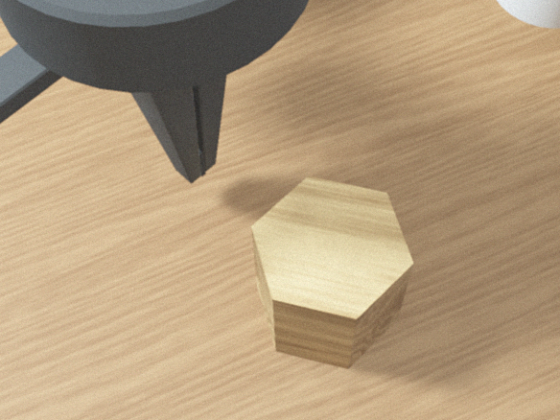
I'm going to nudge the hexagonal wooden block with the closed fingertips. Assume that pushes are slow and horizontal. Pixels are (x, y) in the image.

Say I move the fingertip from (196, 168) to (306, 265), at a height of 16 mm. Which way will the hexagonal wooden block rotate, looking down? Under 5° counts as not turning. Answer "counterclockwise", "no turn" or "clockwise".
no turn
